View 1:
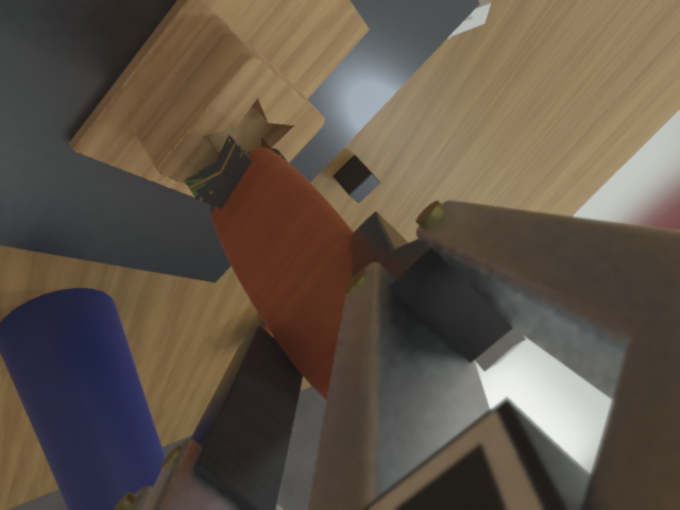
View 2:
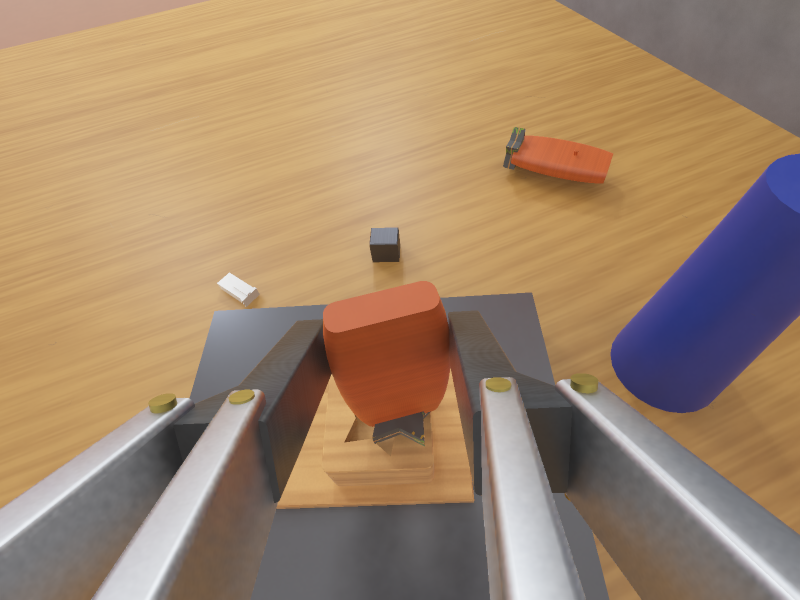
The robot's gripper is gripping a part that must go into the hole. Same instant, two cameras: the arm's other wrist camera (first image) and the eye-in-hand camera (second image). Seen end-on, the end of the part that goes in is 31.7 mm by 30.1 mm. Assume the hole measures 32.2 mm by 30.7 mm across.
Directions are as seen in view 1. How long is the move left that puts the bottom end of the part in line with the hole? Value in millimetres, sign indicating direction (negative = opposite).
-9.8

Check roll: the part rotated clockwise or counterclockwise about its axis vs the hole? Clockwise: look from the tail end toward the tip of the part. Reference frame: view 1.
counterclockwise

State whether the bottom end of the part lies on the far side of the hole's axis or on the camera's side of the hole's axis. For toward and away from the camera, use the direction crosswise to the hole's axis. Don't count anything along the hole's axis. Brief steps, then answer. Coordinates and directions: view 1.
View 1: tip at [232, 173], hole at [248, 144]
View 2: tip at [402, 413], hole at [377, 417]
Let g be the gap along the axis, d the offset away from view 1's camera, and s the offset to the right in view 1
s ≈ -9.8 mm
In view 1 it looks 4.1 mm out along the axis: 0.73 g + 0.68 d + 0.03 s = 4.1
In view 2 it looks 9.9 mm across the axis (right is positive): 0.59 d - 0.81 s = 9.9
Solving: g = 2.9 mm, d = 3.3 mm
Final answer: far side
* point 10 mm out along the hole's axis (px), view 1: [263, 164]
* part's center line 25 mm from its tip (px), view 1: [270, 226]
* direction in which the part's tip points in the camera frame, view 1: [-0.55, -0.71, 0.44]
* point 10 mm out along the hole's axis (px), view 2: [375, 408]
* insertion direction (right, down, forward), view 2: [0.07, 0.58, 0.81]
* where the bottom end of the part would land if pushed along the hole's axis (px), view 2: [402, 415]
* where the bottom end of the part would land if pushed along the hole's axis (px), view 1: [228, 168]

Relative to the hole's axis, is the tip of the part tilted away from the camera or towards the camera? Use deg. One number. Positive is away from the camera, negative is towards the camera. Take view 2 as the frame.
0

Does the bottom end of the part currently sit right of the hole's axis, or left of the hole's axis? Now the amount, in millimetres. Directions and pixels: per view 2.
10.1 mm right

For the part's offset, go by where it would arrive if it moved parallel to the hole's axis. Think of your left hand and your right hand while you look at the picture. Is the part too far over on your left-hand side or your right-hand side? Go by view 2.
It's too far over on the right-hand side.
